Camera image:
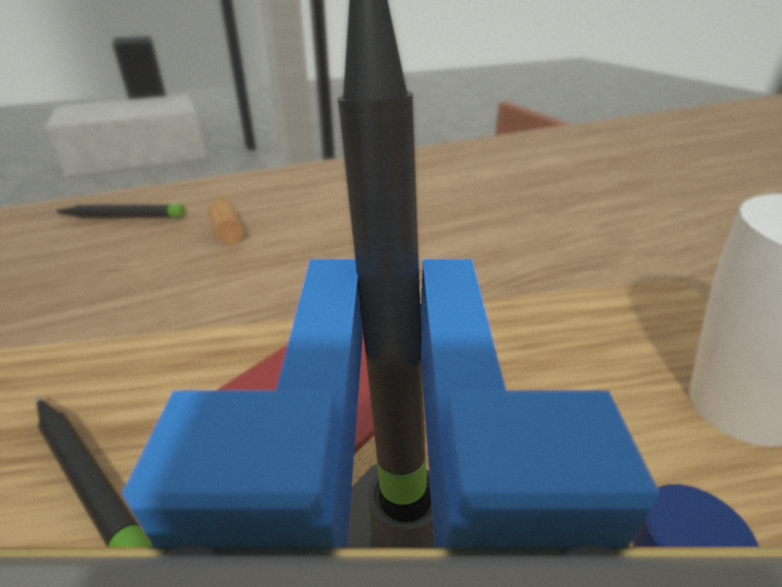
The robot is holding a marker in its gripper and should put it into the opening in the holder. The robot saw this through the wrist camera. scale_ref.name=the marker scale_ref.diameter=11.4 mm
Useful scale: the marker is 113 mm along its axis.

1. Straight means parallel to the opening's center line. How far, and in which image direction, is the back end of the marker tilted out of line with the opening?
4° to the left
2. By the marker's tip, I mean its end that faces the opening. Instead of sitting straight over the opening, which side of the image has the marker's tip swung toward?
Right
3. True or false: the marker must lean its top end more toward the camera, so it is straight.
True
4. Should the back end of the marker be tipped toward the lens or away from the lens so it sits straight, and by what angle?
Toward the lens, 4°
